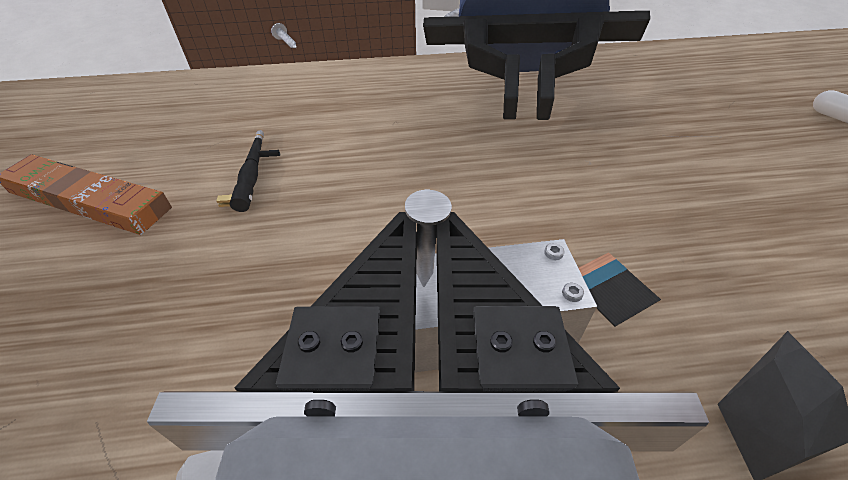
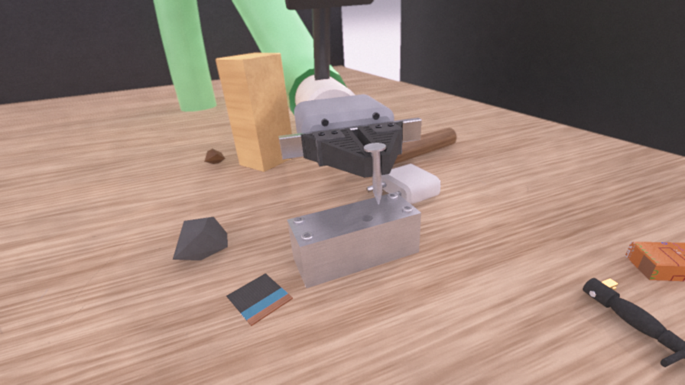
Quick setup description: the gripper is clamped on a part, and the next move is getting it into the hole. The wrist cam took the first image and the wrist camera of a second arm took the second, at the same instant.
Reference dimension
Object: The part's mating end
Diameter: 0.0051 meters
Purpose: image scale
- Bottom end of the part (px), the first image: [423, 286]
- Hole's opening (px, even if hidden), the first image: [452, 272]
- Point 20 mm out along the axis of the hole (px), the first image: [455, 228]
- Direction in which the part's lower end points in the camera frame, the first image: [-0.03, 0.65, 0.76]
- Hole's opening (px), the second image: [367, 218]
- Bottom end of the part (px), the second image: [378, 204]
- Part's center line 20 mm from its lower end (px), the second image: [376, 171]
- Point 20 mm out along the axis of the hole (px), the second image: [365, 185]
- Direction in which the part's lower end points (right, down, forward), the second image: [0.11, 0.89, 0.44]
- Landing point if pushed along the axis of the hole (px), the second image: [378, 208]
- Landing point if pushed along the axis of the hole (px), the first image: [423, 291]

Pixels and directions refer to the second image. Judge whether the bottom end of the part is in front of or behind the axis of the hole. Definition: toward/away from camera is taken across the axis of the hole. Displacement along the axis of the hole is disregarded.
Behind

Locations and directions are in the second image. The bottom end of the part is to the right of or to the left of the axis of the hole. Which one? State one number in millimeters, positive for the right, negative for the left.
6.5

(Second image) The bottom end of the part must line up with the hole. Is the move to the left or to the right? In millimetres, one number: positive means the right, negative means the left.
-6.5

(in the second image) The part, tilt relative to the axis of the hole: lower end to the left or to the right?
Right

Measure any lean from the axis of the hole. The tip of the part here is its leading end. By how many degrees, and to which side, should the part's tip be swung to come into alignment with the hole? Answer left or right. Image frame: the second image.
3 degrees, left

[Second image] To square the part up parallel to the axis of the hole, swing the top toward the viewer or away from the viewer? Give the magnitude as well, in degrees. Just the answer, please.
1 deg toward
